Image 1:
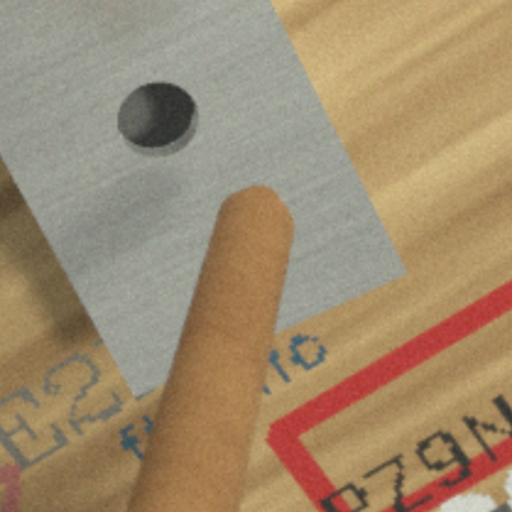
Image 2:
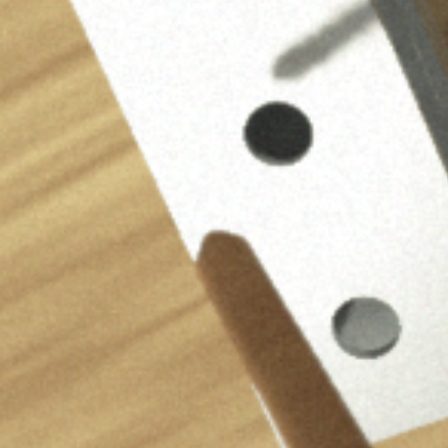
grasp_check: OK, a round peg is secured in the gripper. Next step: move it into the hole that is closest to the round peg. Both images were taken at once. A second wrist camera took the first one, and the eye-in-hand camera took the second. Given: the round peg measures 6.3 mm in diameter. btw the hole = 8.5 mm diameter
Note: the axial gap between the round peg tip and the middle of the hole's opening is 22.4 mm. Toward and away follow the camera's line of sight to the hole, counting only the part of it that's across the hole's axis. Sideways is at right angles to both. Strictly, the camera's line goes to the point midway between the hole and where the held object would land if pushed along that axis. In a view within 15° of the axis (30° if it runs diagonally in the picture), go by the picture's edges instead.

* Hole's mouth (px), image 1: [157, 119]
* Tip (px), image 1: [261, 202]
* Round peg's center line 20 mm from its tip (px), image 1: [228, 330]
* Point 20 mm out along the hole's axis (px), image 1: [205, 215]
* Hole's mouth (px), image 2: [278, 134]
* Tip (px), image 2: [215, 243]
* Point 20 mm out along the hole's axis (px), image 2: [258, 213]
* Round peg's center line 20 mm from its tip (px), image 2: [269, 341]
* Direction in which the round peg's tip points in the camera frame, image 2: [-0.33, -0.21, 0.92]
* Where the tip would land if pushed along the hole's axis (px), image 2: [241, 151]
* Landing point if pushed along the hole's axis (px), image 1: [198, 96]
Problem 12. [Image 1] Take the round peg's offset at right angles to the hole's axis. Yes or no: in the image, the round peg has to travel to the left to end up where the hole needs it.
Yes
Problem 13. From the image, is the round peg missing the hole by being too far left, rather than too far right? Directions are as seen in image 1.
No
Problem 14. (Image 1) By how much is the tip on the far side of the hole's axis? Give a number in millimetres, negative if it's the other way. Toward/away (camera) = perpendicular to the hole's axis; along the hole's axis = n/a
-0.4
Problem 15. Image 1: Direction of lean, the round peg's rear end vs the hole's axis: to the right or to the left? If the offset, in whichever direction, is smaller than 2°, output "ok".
Left
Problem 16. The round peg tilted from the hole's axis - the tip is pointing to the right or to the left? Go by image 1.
Right
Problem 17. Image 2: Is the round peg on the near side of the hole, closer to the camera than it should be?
No
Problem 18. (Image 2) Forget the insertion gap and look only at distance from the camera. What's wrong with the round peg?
Too far from the camera.
